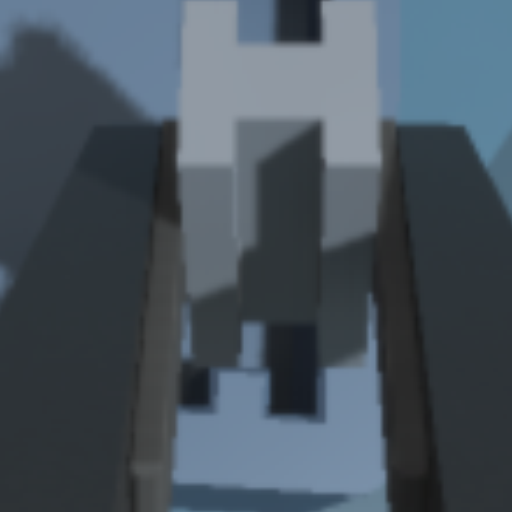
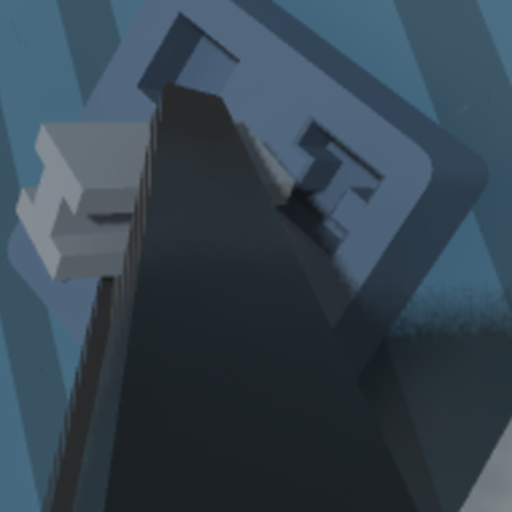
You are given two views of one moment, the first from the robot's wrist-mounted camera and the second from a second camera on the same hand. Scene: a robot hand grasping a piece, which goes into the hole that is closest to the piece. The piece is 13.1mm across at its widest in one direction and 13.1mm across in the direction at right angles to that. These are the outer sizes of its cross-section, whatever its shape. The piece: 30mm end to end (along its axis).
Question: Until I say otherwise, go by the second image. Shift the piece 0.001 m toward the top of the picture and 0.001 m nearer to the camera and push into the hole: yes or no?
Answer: No. Swing the piece's tail end 4 deg toward the top of the picture and 21 deg nearer to the camera, pivoting on its leading end. Then make that move, and slide it straight in.
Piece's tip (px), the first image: x=279, y=288
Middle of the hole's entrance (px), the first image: x=243, y=327
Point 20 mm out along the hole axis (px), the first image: x=306, y=279
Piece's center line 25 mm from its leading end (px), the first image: x=279, y=118
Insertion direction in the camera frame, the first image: [-0.26, 0.39, 0.88]
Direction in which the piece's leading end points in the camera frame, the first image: [0.00, 0.63, 0.78]
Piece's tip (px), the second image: x=252, y=192
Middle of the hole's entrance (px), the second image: x=319, y=187
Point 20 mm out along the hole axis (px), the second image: x=241, y=183
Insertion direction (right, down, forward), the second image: [0.61, 0.15, 0.78]
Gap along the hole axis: 0.016 m
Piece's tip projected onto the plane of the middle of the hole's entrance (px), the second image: x=314, y=194
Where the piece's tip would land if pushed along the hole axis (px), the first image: x=229, y=326

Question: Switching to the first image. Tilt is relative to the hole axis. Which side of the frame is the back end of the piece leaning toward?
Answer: Left

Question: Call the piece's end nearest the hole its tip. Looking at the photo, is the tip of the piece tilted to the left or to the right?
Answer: To the right.
